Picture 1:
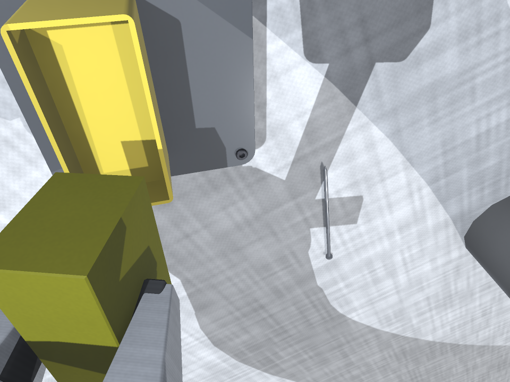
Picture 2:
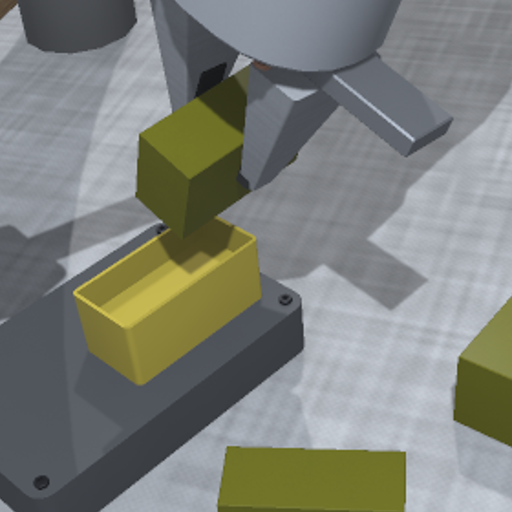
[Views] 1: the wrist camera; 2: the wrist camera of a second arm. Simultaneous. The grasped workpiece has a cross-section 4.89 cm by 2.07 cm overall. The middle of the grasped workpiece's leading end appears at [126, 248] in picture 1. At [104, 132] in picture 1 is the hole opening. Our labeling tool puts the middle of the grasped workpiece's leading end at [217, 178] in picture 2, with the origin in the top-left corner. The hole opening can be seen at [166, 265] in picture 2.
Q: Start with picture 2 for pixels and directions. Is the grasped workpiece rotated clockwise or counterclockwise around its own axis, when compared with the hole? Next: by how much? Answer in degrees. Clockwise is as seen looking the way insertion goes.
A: 0°
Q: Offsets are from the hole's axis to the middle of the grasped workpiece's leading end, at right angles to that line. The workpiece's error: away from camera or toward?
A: Away from the camera.
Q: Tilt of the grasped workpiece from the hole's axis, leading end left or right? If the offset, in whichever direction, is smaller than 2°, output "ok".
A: Left
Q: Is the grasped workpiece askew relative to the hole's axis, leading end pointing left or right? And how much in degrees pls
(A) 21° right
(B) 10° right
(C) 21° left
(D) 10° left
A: D
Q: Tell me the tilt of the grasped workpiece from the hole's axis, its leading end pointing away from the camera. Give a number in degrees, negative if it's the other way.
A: +17
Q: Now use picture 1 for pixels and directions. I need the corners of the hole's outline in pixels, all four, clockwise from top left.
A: [6, 30], [127, 20], [169, 199], [87, 213]
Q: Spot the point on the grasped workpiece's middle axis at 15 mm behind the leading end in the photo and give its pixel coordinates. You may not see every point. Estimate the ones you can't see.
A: [101, 296]
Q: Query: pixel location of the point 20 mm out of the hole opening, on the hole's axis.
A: [98, 179]
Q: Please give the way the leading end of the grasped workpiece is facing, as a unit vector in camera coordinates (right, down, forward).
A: [0.10, -0.62, 0.78]
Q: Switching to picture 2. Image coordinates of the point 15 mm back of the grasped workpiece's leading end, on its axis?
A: [222, 145]
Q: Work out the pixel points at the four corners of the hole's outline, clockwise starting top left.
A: [76, 292], [200, 210], [253, 238], [127, 326]
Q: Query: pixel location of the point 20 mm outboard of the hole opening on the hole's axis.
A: [156, 212]
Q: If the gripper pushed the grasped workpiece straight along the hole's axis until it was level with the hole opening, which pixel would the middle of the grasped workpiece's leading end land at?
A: [223, 226]
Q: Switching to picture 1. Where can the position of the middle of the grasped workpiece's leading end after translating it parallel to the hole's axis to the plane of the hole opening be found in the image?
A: [127, 203]
